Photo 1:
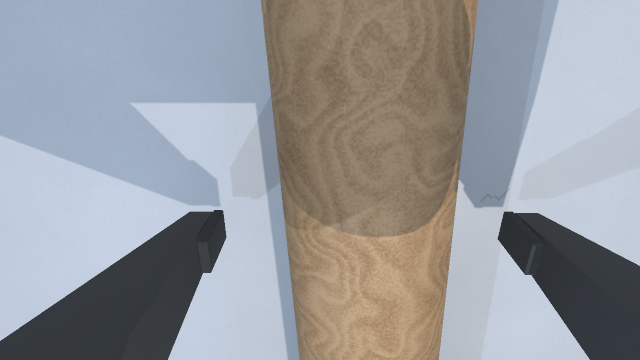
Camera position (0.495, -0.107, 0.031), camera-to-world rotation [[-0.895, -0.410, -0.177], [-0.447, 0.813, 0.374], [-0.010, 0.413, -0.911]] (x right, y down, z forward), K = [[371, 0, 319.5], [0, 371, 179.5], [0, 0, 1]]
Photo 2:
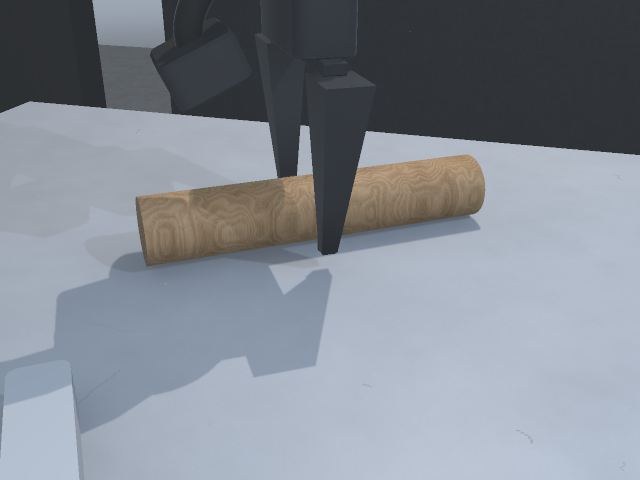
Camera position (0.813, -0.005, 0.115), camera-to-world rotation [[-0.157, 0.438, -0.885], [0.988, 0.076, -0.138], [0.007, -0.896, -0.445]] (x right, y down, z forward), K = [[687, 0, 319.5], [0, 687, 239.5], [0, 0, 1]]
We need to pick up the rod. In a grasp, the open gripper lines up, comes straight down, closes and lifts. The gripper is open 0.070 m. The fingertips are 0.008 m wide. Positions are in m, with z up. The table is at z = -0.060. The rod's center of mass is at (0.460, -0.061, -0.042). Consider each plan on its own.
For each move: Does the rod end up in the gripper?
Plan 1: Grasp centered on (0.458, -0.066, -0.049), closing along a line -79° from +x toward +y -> No
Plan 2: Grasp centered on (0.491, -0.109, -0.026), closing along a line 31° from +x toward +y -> No
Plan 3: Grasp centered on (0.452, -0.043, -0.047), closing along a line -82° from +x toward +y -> No
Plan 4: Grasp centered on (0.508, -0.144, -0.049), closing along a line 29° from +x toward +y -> Yes
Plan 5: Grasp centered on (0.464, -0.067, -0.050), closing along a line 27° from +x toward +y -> Yes
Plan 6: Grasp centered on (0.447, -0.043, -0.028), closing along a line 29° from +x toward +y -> No
